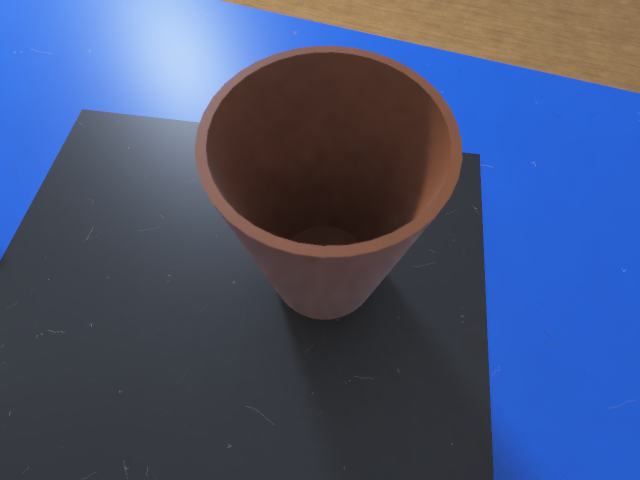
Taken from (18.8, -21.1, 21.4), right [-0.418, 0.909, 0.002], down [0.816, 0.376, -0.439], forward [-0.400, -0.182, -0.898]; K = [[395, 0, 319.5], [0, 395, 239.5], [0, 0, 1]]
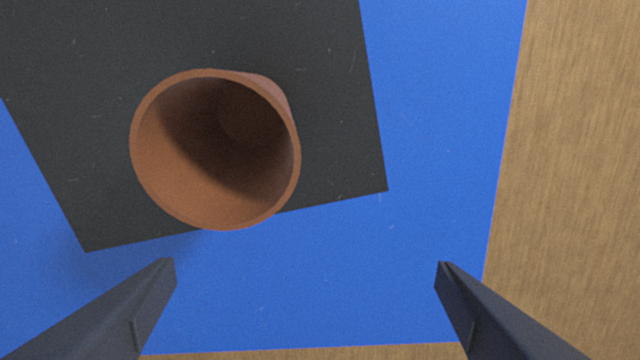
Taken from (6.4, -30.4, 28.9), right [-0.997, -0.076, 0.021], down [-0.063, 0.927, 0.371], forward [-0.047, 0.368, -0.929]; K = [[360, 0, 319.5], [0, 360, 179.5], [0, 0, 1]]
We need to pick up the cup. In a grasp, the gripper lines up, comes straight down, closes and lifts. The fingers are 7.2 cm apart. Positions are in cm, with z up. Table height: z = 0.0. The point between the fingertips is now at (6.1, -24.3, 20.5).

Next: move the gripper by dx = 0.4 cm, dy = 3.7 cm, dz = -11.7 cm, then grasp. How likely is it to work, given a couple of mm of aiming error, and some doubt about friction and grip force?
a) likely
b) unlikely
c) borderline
b
